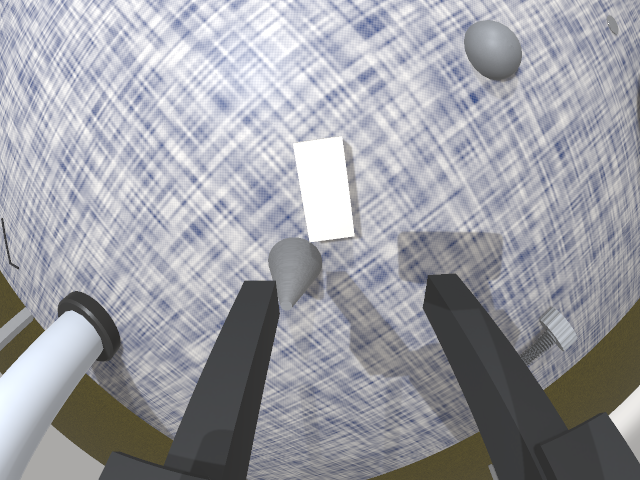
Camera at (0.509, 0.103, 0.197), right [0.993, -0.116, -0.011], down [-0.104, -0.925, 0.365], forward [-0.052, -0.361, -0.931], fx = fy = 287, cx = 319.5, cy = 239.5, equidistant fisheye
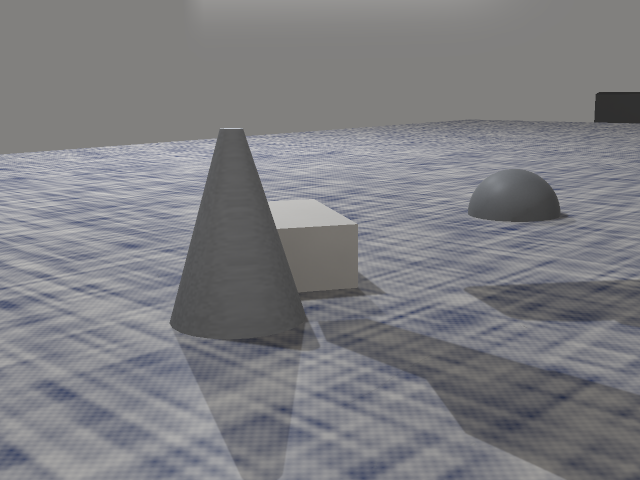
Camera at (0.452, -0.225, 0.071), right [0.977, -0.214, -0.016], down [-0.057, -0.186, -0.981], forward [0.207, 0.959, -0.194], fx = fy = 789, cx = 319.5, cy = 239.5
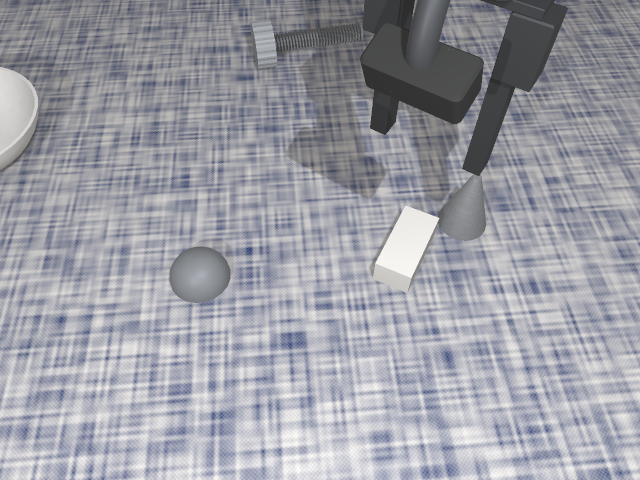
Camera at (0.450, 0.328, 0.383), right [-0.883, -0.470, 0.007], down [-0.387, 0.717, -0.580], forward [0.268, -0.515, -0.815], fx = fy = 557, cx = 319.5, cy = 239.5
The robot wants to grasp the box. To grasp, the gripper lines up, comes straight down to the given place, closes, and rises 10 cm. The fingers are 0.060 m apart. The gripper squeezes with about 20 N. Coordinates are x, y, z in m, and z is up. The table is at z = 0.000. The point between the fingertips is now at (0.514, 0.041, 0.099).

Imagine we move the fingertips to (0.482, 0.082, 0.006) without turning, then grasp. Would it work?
No.

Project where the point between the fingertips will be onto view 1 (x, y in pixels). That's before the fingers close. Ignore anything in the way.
(286, 169)

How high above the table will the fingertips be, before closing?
0.006 m

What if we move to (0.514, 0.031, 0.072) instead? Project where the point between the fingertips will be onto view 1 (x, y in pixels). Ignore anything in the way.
(349, 281)

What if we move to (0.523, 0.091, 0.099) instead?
(366, 165)
